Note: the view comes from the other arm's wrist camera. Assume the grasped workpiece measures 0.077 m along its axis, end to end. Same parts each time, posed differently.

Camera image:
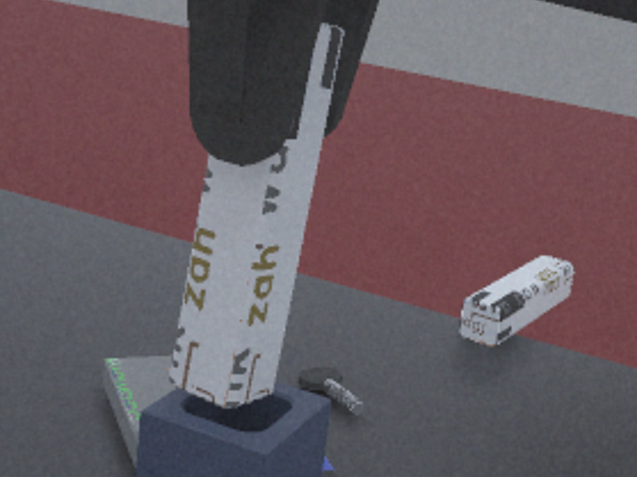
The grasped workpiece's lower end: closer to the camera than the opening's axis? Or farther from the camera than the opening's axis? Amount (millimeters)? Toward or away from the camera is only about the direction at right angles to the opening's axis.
Farther, 2 mm

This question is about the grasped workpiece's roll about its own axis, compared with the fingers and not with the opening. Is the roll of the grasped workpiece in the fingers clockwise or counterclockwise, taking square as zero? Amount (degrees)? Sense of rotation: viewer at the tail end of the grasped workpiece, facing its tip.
Clockwise, 8°

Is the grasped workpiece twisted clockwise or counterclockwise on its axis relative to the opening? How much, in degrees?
Clockwise, 7°
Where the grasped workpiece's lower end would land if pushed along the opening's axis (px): (220, 396)
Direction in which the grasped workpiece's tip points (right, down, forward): [-0.20, 0.96, 0.18]

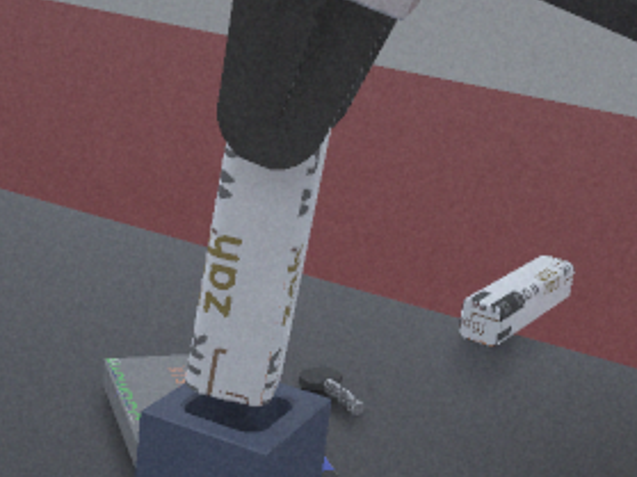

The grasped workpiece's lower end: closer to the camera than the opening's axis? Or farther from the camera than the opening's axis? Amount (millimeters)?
Closer, 3 mm

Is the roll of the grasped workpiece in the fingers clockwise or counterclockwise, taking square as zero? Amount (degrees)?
Counterclockwise, 3°

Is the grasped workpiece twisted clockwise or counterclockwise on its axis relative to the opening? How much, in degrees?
Counterclockwise, 18°
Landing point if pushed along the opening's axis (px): (230, 410)
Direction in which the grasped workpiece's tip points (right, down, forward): [-0.20, 0.93, 0.30]

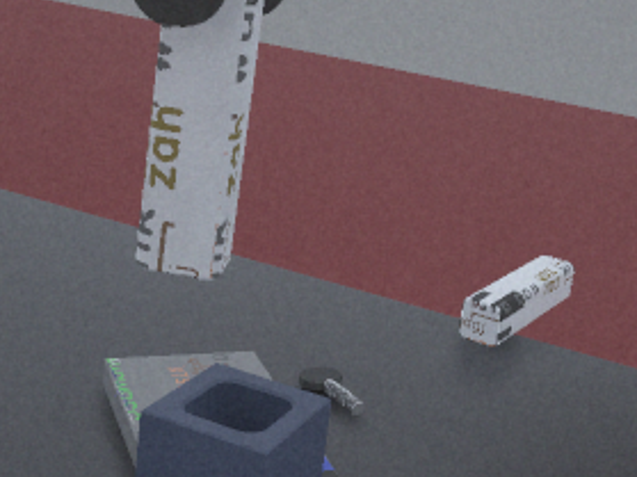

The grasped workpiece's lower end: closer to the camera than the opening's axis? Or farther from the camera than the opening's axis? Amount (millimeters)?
Farther, 10 mm

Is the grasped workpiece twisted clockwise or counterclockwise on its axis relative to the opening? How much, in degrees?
Counterclockwise, 20°
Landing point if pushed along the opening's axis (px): (173, 377)
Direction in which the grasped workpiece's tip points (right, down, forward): [-0.15, 0.96, 0.25]

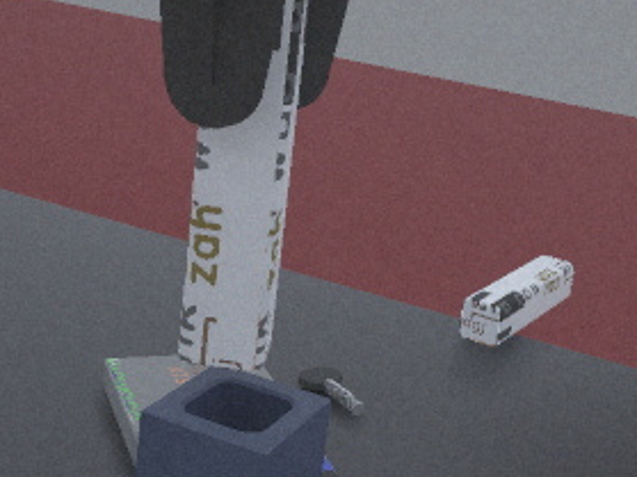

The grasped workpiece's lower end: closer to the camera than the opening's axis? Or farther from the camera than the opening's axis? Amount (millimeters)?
Farther, 5 mm

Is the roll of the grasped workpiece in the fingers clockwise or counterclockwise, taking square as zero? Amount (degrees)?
Counterclockwise, 24°

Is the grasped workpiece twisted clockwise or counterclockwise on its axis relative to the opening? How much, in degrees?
Counterclockwise, 20°
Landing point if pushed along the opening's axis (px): (221, 390)
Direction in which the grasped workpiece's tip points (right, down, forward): [-0.13, 0.96, 0.27]

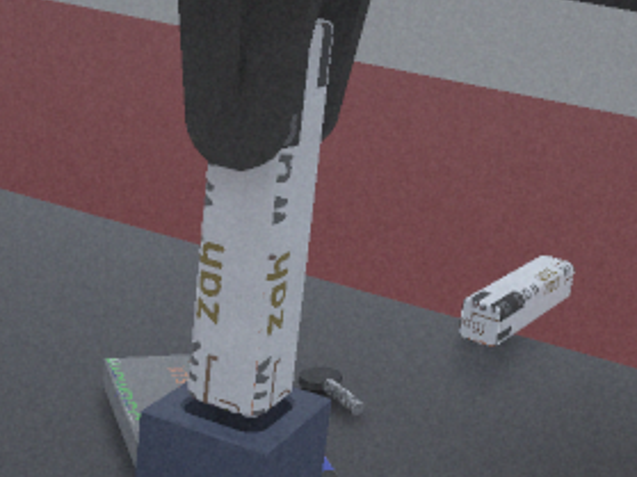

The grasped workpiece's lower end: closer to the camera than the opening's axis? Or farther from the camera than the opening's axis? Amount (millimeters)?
0 mm

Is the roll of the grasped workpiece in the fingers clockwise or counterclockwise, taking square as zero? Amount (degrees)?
0°

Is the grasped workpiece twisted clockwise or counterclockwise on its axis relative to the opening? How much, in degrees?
0°
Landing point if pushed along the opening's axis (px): (239, 403)
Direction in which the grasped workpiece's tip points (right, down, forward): [-0.12, 0.95, 0.27]

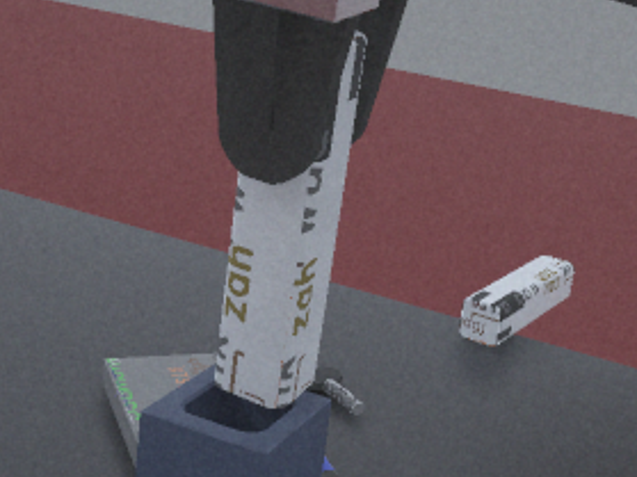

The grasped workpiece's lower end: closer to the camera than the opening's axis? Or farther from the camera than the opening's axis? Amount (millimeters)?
Farther, 8 mm

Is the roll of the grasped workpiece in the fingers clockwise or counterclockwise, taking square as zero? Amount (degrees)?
0°

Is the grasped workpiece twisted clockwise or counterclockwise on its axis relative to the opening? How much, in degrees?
0°
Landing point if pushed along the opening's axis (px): (263, 388)
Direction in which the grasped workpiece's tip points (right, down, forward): [-0.15, 0.91, 0.37]

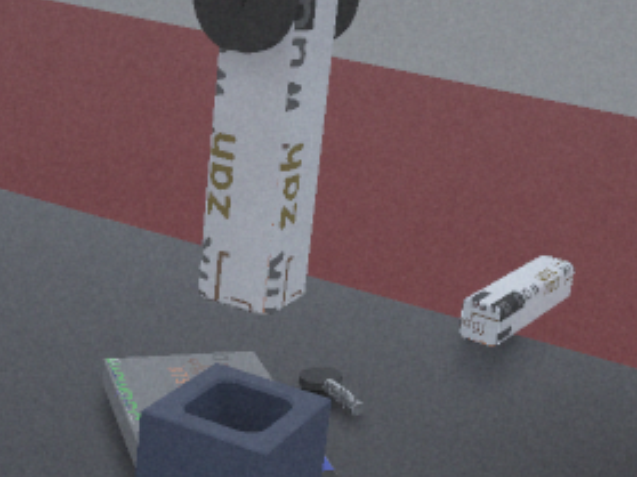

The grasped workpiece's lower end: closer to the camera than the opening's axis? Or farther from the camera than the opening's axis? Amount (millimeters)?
0 mm

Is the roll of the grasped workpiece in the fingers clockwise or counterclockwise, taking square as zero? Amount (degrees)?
Counterclockwise, 5°

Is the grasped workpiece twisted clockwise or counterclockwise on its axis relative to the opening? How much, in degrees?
0°
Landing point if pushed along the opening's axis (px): (240, 403)
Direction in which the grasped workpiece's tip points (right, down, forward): [-0.12, 0.95, 0.27]

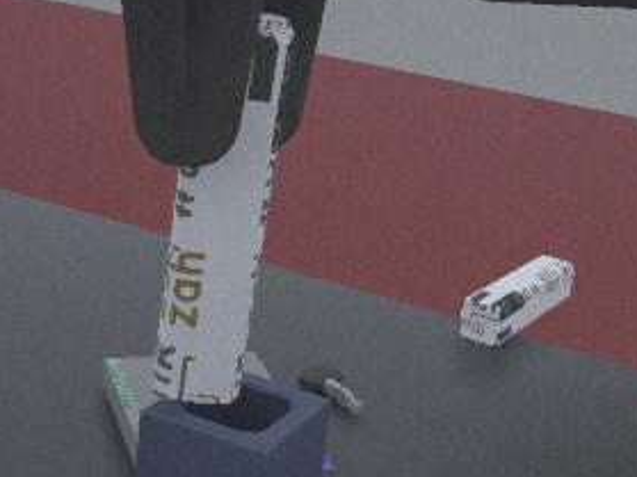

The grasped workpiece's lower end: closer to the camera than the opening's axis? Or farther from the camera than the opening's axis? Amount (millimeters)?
Farther, 5 mm

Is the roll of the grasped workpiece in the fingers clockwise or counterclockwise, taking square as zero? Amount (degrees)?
Counterclockwise, 31°

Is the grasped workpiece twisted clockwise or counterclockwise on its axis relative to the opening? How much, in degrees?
Counterclockwise, 32°
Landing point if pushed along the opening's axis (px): (194, 390)
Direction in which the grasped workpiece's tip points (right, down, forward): [-0.18, 0.91, 0.37]
